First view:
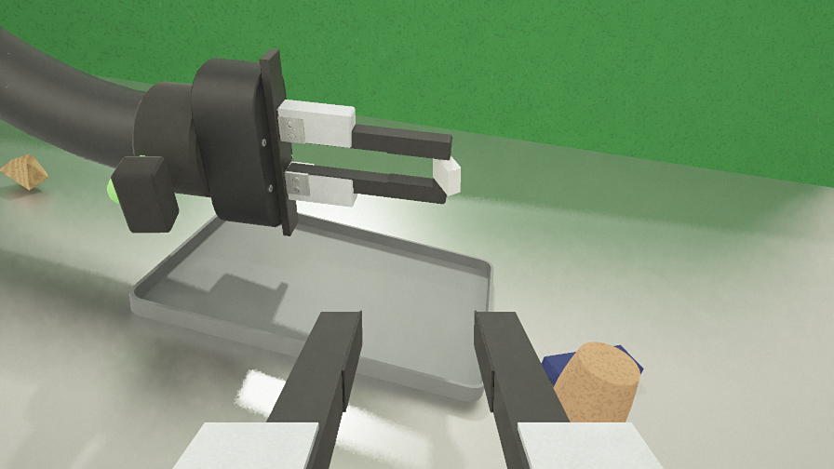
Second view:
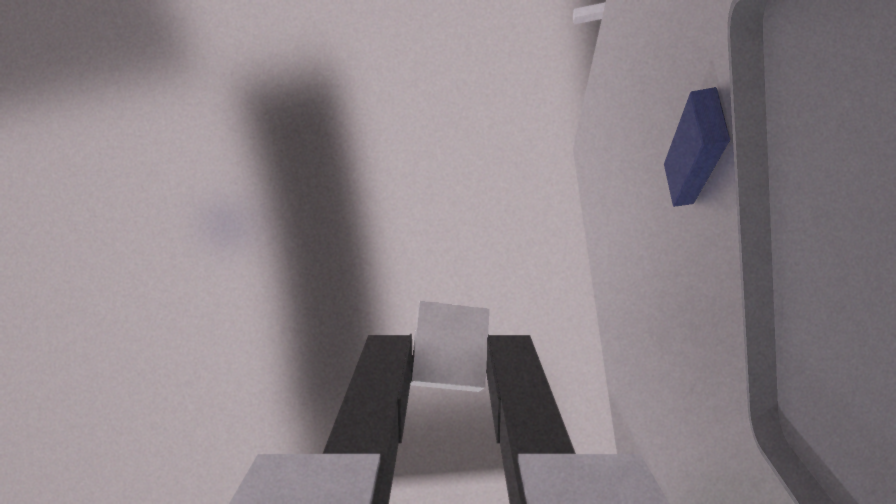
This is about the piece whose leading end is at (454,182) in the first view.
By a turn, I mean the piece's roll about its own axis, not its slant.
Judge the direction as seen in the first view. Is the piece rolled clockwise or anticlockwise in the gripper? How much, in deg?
8° anticlockwise
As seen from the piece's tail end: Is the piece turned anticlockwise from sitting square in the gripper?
No
